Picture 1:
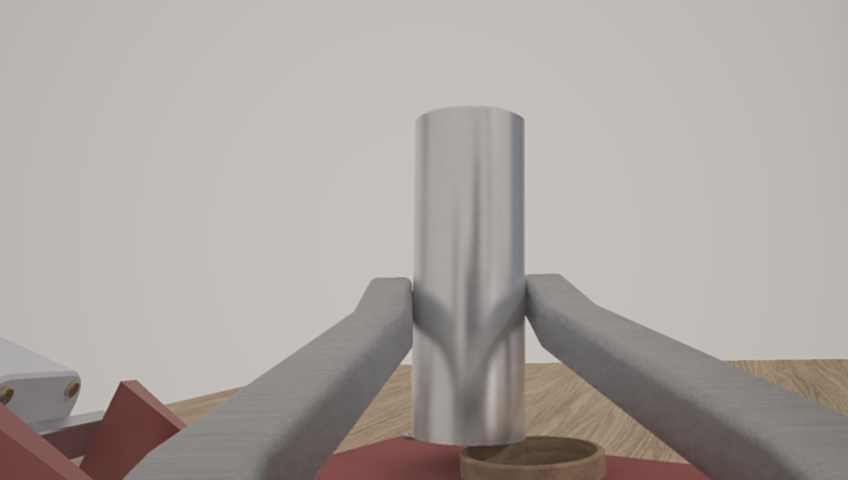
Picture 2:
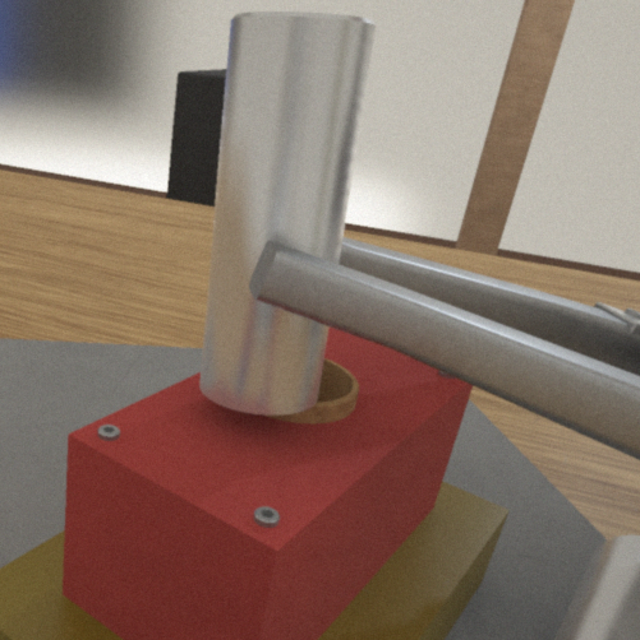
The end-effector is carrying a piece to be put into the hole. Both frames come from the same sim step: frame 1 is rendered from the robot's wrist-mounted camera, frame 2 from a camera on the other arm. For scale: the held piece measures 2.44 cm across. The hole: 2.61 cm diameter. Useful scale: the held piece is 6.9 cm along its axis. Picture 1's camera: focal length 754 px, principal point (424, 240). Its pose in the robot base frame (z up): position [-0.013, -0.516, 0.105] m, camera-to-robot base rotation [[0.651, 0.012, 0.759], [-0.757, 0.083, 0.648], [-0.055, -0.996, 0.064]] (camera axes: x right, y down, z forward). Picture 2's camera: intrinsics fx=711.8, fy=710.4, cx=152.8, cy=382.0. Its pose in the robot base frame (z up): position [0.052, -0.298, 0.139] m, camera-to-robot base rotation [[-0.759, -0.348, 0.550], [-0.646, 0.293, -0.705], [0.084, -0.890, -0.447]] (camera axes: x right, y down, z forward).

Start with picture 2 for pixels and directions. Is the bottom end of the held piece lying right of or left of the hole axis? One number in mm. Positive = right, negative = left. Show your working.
Tip at (258, 389), hole at (294, 374)
Gap along the axis ≈ 1.5 mm
Pushed straight in, it lands at (257, 396)
Its miss has a component of 32.7 px left
Scale that way ≈ 4.69 px/mm
Offset = 32.7 / 4.69 = 7.0 mm
Answer: -7.0

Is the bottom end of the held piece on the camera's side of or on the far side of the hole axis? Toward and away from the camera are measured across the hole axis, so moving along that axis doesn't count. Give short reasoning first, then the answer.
Picture 2: tip at (258, 389), hole at (294, 374)
Picture 1: tip at (468, 435), hole at (531, 449)
Let g be the gap along the axis, d the offset away from picture 2's camera, and s the offset to the right in picture 2
s ≈ -7.0 mm
In picture 2 it looks -4.5 mm out along the axis: 0.91 g + 0.41 d + 0.01 s = -4.5
In picture 1 it looks -13.2 mm across the axis (right is positive): 0.99 d - 0.11 s = -13.2
Solving: g = 1.5 mm, d = -14.1 mm
Answer: Camera's side

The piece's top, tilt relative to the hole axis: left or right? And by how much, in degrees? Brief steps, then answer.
Tip at (258, 389)
50 mm back along its center line: (288, 136)
If it were straight, that would be at (300, 138)
The difference has a component of 12.9 px left
At about 5.67 px/mm, that's 12.9 / 5.67 = 2.3 mm
Its top leans asin(2.3 / 50) = 3° that way, so its tip points right
Answer: 3 deg left

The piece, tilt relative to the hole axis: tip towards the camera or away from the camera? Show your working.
Tip at (258, 389)
50 mm back along its center line: (288, 136)
If it were straight, that would be at (300, 138)
The difference has a component of 2.0 px away from the camera
At about 0.72 px/mm, that's 2.0 / 0.72 = 2.8 mm
Its top leans asin(2.8 / 50) = 3° that way, so its tip points towards the camera
Answer: Towards

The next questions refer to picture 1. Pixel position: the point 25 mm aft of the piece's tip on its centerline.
(468, 317)

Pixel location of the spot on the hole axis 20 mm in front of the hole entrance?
(524, 349)

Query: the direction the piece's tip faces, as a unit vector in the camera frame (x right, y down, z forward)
[-0.01, 1.00, -0.09]

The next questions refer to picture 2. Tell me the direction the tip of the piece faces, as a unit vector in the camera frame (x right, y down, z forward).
[-0.05, 0.92, 0.39]

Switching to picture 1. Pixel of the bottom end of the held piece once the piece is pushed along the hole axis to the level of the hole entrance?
(468, 442)

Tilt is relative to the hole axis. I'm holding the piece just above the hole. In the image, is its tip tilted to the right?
No

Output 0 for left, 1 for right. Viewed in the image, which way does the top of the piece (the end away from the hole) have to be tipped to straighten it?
0
